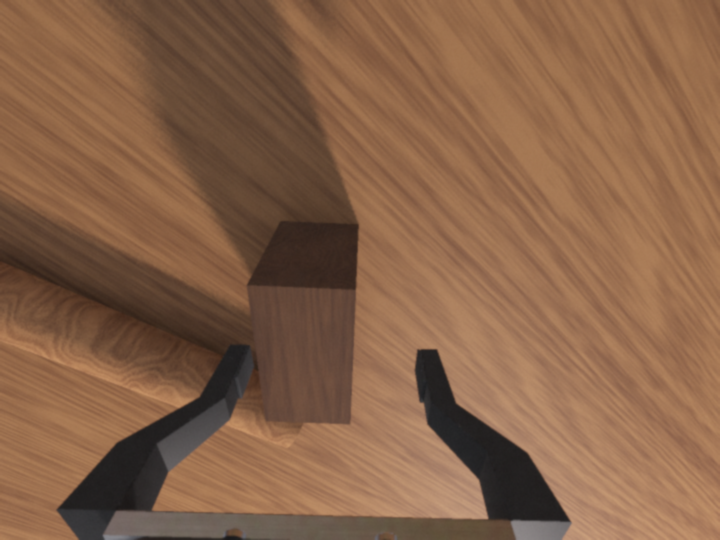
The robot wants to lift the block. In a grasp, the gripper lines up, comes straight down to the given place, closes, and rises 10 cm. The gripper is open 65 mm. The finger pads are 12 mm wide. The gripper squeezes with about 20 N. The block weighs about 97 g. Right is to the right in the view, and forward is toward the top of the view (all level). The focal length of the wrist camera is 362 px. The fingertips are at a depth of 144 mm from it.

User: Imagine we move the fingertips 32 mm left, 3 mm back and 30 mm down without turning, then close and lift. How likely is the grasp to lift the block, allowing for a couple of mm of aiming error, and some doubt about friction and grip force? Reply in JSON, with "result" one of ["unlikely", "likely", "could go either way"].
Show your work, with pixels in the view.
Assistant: Open fingertips: (203, 314) and (340, 317)
Their height above the table: 27 mm
Way in: a finger hits the block at (336, 354).
Answer: {"result": "unlikely"}
